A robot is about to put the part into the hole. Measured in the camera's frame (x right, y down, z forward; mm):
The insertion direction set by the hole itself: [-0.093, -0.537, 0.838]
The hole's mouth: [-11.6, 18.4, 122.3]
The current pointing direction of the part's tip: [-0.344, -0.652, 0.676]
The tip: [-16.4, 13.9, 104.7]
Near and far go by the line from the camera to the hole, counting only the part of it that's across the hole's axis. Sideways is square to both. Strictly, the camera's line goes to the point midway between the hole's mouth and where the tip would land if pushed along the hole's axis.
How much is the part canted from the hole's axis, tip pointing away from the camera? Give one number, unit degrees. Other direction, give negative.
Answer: -10
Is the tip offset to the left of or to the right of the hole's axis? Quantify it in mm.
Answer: Left, 7.0 mm
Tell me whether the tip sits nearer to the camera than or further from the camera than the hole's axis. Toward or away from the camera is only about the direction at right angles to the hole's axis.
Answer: Nearer
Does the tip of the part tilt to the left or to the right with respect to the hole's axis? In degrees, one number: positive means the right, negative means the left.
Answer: -16
